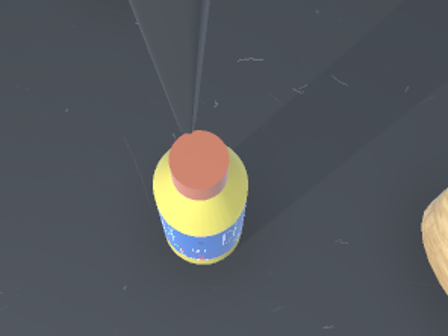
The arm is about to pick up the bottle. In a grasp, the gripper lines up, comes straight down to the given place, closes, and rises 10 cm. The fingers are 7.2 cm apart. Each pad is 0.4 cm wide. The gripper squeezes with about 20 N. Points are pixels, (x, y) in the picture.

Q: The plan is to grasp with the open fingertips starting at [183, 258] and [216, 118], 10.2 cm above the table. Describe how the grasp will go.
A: It's held firmly, and lifts cleanly.
